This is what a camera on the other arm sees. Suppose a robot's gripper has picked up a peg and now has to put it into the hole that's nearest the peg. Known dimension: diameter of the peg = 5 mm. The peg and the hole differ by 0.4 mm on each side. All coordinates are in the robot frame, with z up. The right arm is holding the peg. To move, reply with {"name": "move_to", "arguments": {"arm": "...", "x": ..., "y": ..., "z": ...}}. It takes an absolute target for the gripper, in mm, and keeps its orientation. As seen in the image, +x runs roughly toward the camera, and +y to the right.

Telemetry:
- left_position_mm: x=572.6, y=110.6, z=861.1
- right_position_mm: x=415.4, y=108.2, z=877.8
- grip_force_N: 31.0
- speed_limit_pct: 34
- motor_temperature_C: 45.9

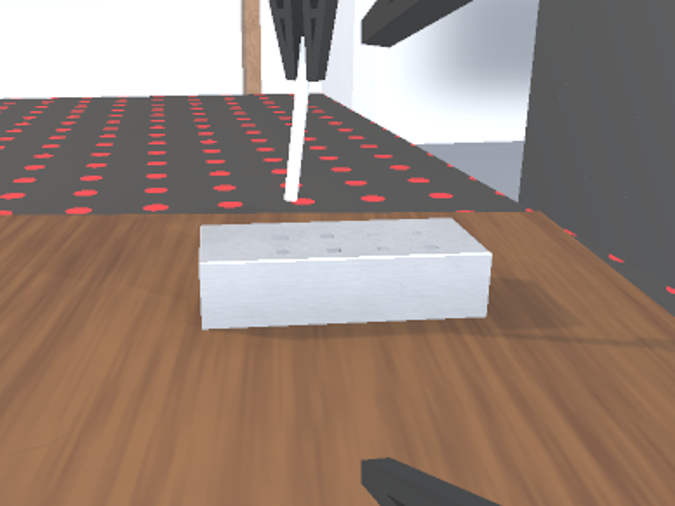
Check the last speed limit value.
34%

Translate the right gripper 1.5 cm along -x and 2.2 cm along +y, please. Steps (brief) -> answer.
Now at x=415.4, y=108.2, z=877.8
Move by x=-15.0, y=22.0, z=0.0
x: 415.4 - 15.0 = 400.4
y: 108.2 + 22.0 = 130.2
z: 877.8 + 0.0 = 877.8
So: {"name": "move_to", "arguments": {"arm": "right", "x": 400.4, "y": 130.2, "z": 877.8}}
